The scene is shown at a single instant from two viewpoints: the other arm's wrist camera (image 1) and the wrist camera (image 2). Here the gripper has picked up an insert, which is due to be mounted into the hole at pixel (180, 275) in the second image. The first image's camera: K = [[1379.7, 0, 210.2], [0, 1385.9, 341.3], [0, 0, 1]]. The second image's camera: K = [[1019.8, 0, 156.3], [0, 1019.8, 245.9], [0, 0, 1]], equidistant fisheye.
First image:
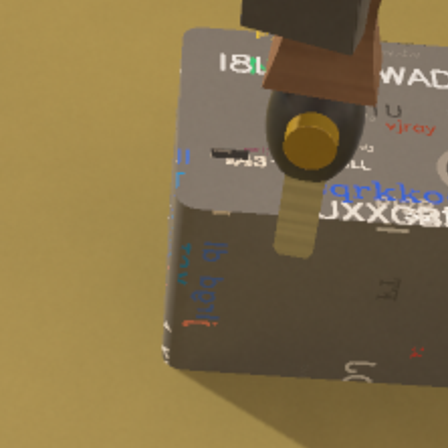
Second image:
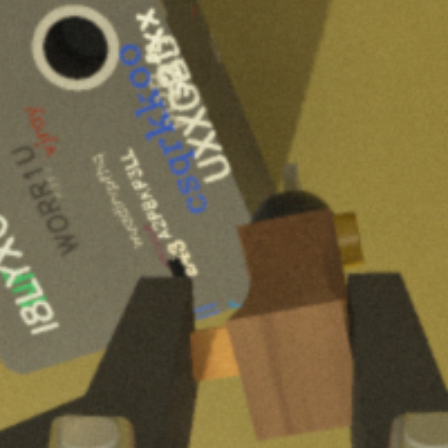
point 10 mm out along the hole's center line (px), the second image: [173, 305]
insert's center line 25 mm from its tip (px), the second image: [295, 249]
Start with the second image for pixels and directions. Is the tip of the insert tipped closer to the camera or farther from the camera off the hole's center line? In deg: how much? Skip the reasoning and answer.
0°
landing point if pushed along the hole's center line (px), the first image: [292, 253]
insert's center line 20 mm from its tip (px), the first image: [311, 142]
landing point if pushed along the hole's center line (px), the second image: [293, 177]
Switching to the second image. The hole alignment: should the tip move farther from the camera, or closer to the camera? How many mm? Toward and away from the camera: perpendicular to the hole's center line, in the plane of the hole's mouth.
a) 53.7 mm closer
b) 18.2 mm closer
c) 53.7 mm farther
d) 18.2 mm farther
d
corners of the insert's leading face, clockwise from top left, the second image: [285, 165], [295, 163], [301, 189], [291, 191]
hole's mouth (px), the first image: [230, 153]
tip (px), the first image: [292, 252]
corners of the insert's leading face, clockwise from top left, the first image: [278, 247], [307, 251], [306, 258], [277, 253]
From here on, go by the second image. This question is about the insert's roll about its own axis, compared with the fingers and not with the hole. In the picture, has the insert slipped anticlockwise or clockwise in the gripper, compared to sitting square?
anticlockwise
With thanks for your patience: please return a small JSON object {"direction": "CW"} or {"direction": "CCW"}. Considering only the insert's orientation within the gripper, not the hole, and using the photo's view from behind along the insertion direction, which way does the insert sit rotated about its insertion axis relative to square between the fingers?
{"direction": "CCW"}
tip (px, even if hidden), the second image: [293, 177]
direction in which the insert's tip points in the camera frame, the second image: [0.11, -0.42, 0.90]
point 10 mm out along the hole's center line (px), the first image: [236, 101]
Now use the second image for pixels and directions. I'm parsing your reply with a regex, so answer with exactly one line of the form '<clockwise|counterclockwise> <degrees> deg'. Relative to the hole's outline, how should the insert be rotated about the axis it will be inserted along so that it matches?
counterclockwise 8 deg
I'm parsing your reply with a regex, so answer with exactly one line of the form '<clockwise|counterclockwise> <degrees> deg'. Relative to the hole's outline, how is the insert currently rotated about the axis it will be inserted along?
clockwise 8 deg
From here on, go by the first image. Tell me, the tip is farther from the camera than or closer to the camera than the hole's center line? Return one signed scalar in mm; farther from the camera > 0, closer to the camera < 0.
-21.1
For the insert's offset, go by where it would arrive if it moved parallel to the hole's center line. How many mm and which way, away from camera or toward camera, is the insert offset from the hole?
21.1 mm toward the camera.
